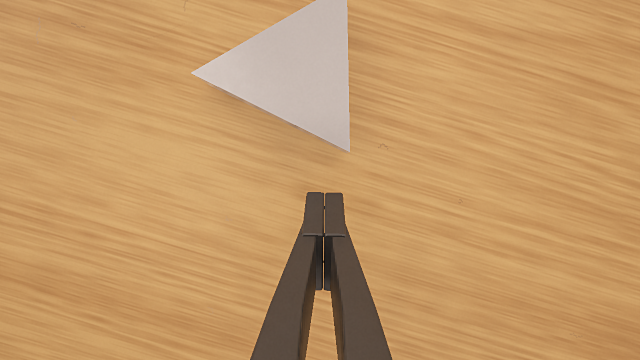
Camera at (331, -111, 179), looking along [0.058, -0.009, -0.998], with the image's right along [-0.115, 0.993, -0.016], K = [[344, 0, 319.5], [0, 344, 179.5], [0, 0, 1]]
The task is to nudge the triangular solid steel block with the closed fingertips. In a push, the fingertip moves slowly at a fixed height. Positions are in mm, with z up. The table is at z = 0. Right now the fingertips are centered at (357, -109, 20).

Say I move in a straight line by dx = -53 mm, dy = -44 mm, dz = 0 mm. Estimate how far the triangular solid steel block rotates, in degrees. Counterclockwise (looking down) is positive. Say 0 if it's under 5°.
-18

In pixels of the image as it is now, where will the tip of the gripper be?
(241, 90)

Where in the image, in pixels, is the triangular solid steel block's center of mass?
(297, 77)
